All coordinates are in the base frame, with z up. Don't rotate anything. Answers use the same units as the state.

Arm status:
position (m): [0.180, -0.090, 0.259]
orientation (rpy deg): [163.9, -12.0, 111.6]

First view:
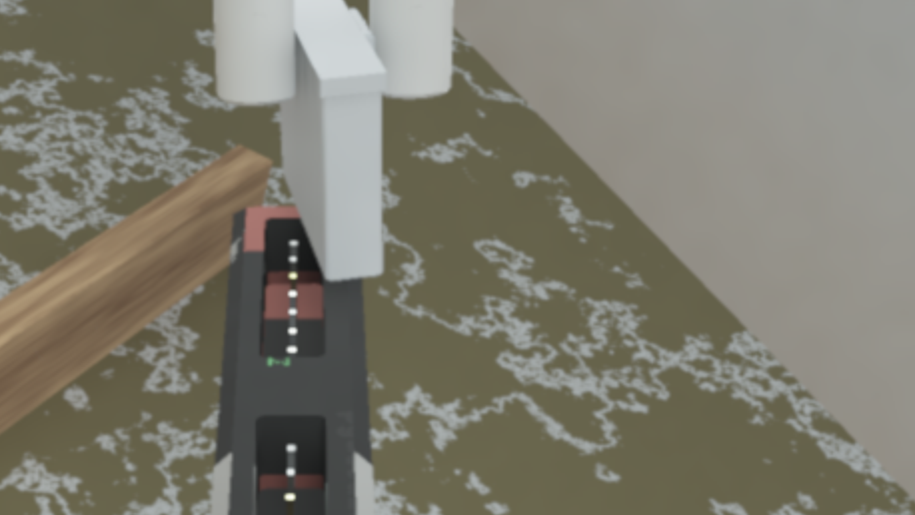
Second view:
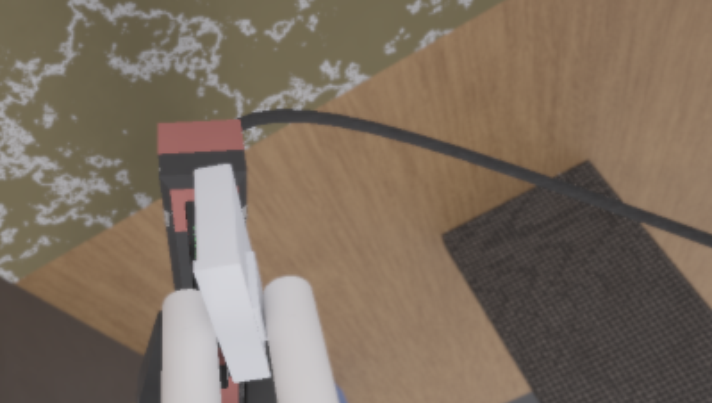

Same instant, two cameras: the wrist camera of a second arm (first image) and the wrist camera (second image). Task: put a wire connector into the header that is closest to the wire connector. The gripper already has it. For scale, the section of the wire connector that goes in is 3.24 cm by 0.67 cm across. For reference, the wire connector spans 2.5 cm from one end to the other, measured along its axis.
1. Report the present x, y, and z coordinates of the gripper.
[0.180, -0.090, 0.259]

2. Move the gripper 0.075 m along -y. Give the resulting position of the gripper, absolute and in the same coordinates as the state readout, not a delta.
[0.180, -0.165, 0.259]
